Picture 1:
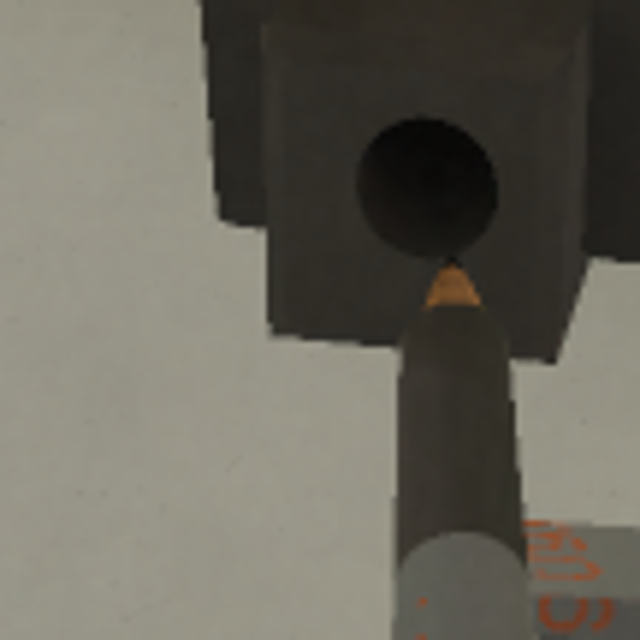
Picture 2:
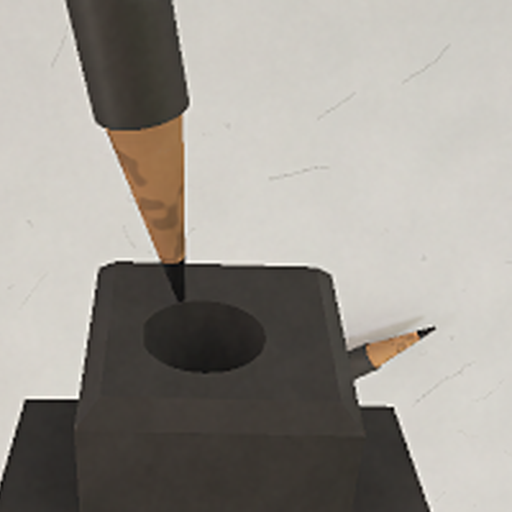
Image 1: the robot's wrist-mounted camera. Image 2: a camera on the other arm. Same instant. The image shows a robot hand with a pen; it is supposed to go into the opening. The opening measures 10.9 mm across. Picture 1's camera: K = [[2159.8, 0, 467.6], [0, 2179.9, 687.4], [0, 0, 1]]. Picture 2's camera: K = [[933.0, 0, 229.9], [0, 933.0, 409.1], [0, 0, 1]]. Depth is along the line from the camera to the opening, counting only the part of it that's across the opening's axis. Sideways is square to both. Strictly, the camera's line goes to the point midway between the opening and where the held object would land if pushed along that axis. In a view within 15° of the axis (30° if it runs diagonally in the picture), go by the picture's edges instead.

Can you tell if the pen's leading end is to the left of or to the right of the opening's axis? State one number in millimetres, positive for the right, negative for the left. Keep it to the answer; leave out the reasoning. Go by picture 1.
+4.1
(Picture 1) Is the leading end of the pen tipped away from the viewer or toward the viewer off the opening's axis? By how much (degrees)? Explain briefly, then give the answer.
Leading end at [451, 260]
50 mm back along its center line: [461, 574]
If it were straight, that would be at [298, 579]
The difference has a component of 72.5 px toward the viewer
At about 15.11 px/mm, that's 72.5 / 15.11 = 4.8 mm
Its rear end leans asin(4.8 / 50) = 6° that way, so its leading end points away from the viewer
Answer: 6° away
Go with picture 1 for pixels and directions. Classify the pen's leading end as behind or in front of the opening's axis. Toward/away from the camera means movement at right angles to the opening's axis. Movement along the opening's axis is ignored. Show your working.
Picture 1: leading end at [451, 260], opening at [426, 189]
Picture 2: leading end at [181, 299], opening at [204, 335]
Let g be the gap along the axis, d the offset away from picture 1's camera, and s the offset to the right in picture 1
s ≈ 4.1 mm
In picture 1 it looks 3.6 mm out along the axis: 0.38 g + 0.93 d - 0.03 s = 3.6
In picture 2 it looks 3.2 mm out along the axis: 0.82 g + 0.53 d + 0.23 s = 3.2
Solving: g = 0.2 mm, d = 3.9 mm
Answer: Behind
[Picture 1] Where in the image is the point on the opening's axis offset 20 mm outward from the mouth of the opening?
[372, 289]
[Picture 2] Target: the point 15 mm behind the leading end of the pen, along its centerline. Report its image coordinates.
[149, 146]
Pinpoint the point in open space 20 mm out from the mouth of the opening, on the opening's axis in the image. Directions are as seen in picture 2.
[212, 113]
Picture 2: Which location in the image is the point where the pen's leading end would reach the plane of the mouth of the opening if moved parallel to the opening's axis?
[181, 301]
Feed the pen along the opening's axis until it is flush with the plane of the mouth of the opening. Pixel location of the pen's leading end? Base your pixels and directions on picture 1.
[451, 259]
